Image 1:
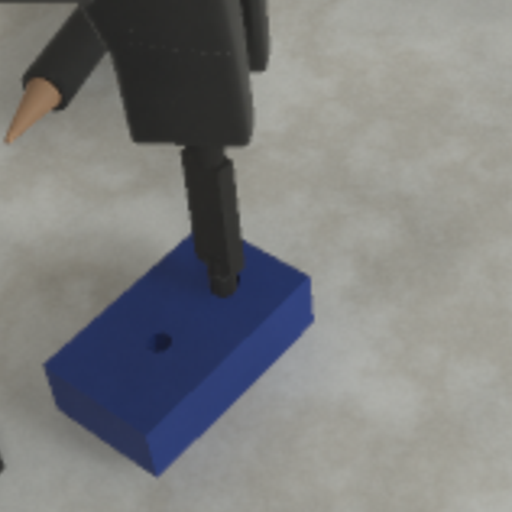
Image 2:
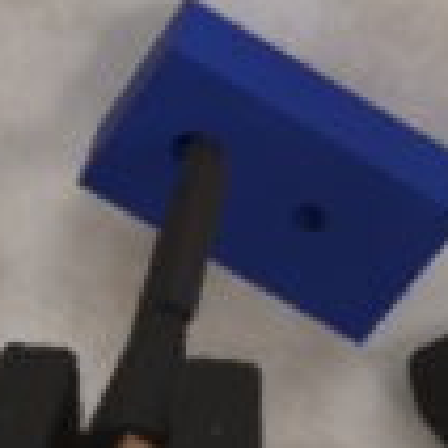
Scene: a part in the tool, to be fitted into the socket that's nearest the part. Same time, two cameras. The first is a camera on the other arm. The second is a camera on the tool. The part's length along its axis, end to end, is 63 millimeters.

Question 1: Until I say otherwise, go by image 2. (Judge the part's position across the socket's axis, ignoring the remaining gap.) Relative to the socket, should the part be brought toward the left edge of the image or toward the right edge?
It should be brought toward the left edge.
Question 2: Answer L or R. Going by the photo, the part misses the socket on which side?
R
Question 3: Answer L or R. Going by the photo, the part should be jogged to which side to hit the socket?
L
